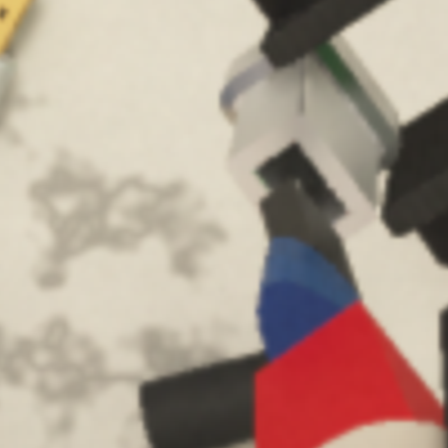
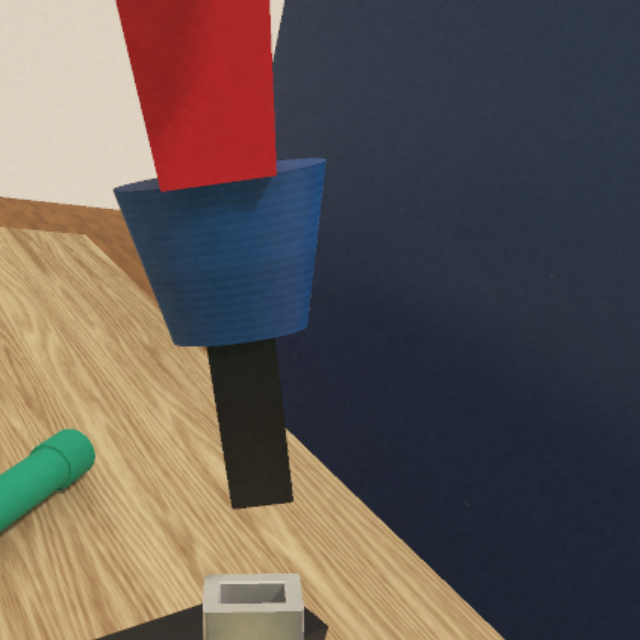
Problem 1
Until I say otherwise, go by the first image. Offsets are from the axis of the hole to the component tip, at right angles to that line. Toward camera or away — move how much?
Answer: 1 mm away from the camera.
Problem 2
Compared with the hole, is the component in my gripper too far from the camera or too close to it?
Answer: It's too close to the camera.
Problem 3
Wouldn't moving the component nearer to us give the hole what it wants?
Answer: No
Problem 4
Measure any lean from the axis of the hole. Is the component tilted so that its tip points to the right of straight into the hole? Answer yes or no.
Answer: no
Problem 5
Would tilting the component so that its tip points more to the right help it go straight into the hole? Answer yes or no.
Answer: yes
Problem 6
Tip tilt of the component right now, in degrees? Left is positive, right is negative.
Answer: +8°
